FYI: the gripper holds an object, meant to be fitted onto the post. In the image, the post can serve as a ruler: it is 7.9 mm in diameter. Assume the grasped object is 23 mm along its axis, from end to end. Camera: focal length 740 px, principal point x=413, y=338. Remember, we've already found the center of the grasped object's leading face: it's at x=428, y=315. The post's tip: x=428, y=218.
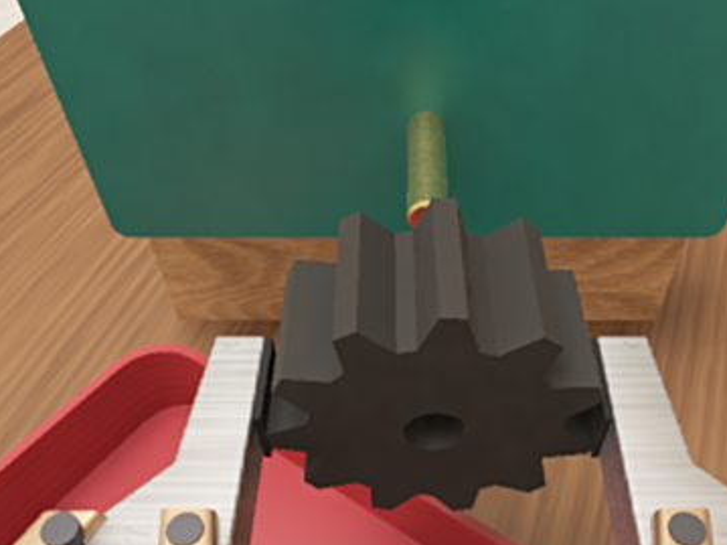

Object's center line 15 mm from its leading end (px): x=432, y=388
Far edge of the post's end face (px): x=428, y=232
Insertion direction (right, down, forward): [0.00, -0.77, 0.63]
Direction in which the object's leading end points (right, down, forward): [-0.02, -0.75, 0.66]
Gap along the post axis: 27 mm
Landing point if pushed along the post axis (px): x=426, y=206
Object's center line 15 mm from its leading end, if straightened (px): x=430, y=390
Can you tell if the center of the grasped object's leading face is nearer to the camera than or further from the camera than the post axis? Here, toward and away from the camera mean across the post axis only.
Nearer
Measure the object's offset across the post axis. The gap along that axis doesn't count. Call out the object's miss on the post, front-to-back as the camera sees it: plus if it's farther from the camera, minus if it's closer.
-3 mm
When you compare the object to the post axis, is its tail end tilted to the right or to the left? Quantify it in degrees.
1 degree right
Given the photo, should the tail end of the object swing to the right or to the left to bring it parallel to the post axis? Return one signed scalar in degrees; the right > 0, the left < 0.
-1
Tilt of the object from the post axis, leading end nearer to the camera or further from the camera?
Further
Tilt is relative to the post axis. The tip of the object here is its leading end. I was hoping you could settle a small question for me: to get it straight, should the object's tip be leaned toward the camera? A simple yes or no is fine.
Yes
